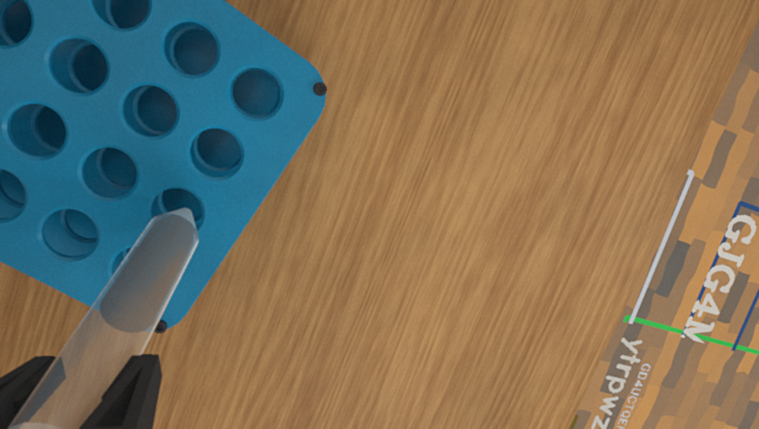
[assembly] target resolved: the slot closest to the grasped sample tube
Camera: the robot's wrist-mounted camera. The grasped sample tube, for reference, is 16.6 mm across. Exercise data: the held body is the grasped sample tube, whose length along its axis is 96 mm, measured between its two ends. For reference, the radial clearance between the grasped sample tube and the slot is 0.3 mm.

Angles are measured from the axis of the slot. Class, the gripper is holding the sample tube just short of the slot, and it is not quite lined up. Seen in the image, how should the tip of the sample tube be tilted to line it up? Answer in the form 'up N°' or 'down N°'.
down 17°
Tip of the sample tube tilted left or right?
Right
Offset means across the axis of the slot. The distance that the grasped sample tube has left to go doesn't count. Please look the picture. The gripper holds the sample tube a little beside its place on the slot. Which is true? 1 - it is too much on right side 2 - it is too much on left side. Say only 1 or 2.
1
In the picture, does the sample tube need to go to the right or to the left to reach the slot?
It needs to go to the left.
